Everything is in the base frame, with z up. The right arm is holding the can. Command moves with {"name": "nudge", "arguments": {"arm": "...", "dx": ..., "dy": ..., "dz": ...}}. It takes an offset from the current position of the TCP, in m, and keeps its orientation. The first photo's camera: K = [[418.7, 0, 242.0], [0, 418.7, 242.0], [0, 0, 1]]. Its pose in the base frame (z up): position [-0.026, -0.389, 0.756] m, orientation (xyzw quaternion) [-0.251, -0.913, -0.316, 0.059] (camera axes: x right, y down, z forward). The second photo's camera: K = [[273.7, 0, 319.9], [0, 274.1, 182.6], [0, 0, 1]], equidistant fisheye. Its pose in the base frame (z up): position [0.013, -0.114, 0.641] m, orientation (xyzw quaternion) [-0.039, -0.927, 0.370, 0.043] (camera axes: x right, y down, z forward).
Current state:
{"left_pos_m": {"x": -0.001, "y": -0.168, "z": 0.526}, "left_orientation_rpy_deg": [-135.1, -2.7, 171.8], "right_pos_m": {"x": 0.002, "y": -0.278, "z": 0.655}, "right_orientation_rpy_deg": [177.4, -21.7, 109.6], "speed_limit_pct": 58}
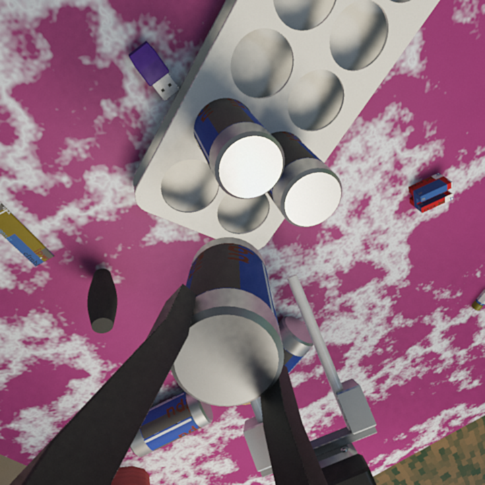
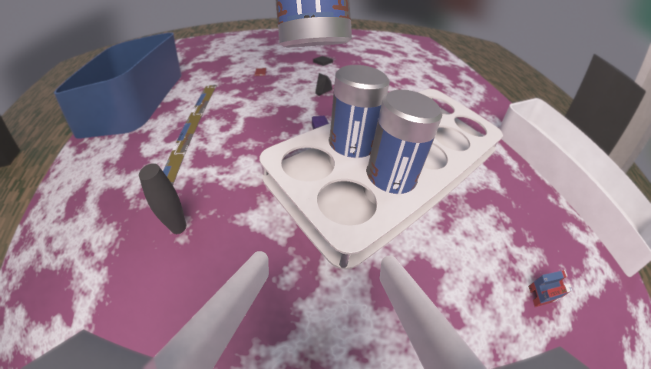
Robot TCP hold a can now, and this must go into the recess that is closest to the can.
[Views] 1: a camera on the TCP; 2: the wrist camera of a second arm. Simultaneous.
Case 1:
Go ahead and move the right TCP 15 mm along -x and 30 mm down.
{"name": "nudge", "arguments": {"arm": "right", "dx": -0.015, "dy": 0.000, "dz": -0.030}}
